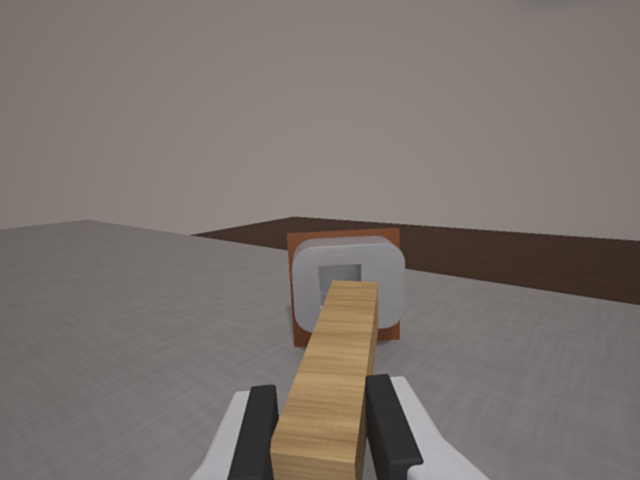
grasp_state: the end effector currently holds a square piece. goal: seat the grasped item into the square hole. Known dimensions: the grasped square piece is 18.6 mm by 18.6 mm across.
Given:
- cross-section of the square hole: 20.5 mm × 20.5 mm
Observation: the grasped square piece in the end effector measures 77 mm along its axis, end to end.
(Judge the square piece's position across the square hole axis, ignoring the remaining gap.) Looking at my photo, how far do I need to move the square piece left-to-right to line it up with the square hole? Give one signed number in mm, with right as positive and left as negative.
-4.2 mm

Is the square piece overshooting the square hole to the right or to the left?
right

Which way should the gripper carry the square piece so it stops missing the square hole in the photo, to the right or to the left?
It should carry it to the left.

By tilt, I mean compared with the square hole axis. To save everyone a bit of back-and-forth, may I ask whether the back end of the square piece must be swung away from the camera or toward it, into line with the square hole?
Toward

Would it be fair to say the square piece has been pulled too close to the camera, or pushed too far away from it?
pulled

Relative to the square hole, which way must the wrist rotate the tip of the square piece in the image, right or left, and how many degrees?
Left, 17 degrees

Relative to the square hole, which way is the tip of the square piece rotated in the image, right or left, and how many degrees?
Right, 17 degrees
